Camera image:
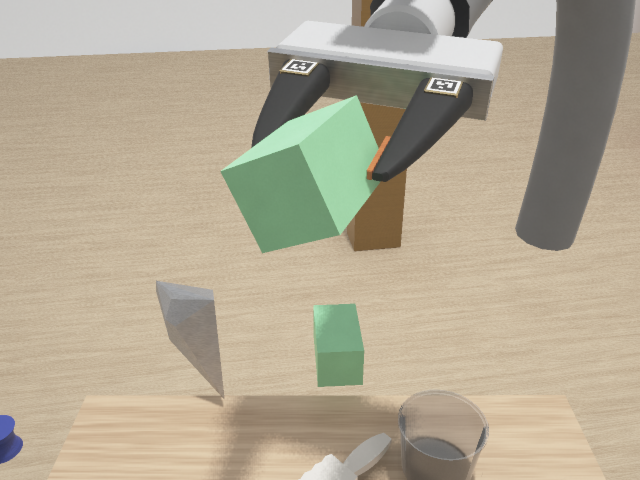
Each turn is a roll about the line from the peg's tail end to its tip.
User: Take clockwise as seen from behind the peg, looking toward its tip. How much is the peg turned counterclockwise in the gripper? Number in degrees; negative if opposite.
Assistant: -28
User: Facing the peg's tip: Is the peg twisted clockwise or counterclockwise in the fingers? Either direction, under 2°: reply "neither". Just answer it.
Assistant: counterclockwise
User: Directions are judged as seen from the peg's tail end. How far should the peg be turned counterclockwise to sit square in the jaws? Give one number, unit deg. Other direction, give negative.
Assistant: +28
